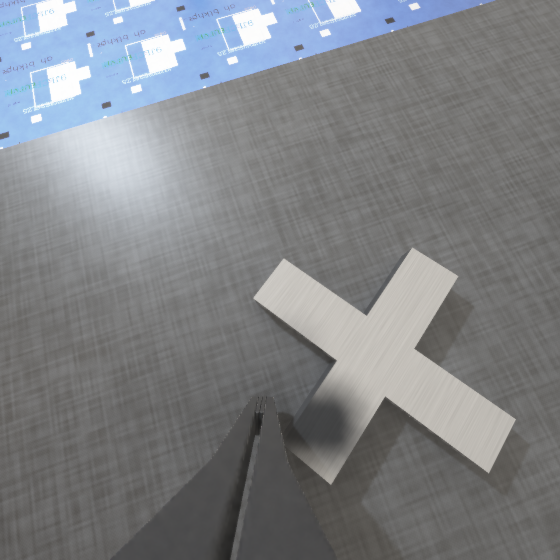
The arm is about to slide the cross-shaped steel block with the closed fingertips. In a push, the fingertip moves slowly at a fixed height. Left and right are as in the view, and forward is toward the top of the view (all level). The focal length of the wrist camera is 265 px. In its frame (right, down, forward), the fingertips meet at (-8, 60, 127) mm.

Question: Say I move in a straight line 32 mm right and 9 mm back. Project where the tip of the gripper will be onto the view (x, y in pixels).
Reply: (330, 428)

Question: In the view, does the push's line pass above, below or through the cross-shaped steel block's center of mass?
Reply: Below it

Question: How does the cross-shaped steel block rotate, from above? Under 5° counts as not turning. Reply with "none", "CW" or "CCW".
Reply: CCW

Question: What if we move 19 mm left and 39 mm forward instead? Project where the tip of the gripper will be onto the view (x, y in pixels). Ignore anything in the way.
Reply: (228, 323)

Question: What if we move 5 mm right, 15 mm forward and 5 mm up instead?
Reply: (272, 374)

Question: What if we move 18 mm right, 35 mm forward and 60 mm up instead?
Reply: (307, 319)
